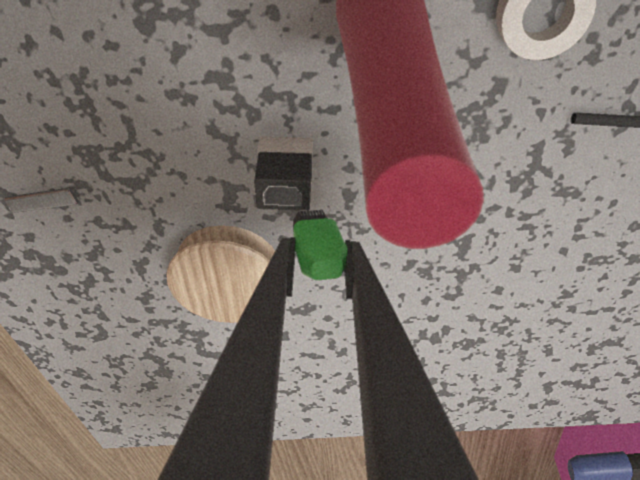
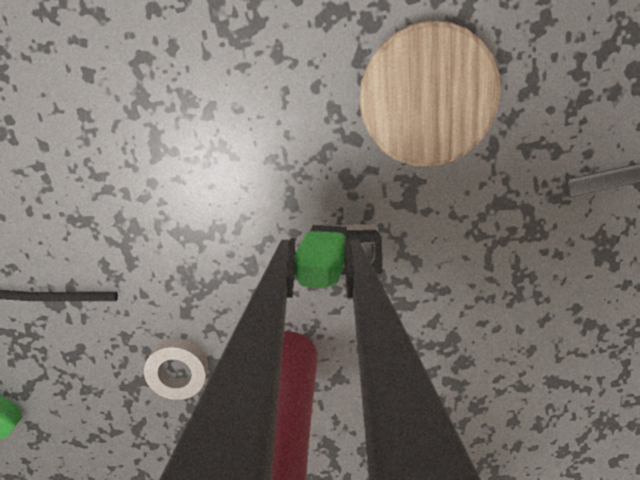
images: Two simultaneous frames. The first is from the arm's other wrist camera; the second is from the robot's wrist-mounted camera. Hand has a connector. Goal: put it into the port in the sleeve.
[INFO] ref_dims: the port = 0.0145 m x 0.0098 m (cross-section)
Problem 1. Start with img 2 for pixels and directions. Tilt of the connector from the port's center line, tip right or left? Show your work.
Tip at (330, 235)
30 mm back along its center line: (314, 272)
If it were straight, that would be at (332, 248)
The difference has a component of 17.0 px left
At about 2.86 px/mm, that's 17.0 / 2.86 = 5.9 mm
Its rear end leans asin(5.9 / 30) = 11° that way, so its tip points right
Final answer: right
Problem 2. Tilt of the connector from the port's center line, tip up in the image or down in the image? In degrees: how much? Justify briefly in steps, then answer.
Tip at (330, 235)
30 mm back along its center line: (314, 272)
If it were straight, that would be at (332, 248)
The difference has a component of 24.7 px down in the image
At about 2.81 px/mm, that's 24.7 / 2.81 = 8.8 mm
Its rear end leans asin(8.8 / 30) = 17° that way, so its tip points up in the image
Final answer: 17° up
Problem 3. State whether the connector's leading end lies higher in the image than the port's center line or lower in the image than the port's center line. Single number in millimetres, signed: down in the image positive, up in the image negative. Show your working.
Tip at (330, 235), port at (356, 255)
Gap along the axis ≈ 3.8 mm
Pushed straight in, it lands at (329, 234)
Its miss has a component of 21.2 px up in the image
Scale that way ≈ 2.39 px/mm
Offset = 21.2 / 2.39 = 8.9 mm
Final answer: -8.9
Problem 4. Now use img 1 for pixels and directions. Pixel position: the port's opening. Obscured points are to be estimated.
(282, 196)
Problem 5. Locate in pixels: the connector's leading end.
(310, 220)
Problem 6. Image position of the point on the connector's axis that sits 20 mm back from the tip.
(319, 248)
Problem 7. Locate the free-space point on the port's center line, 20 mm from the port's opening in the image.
(278, 235)
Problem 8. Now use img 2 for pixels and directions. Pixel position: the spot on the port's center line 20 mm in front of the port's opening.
(360, 265)
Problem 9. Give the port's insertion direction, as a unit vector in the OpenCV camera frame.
[0.00, -0.16, 0.99]
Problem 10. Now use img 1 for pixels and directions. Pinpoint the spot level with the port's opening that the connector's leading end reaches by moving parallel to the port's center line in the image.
(310, 213)
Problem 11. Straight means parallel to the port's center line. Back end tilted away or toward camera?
toward
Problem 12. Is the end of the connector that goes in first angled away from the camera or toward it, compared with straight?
away
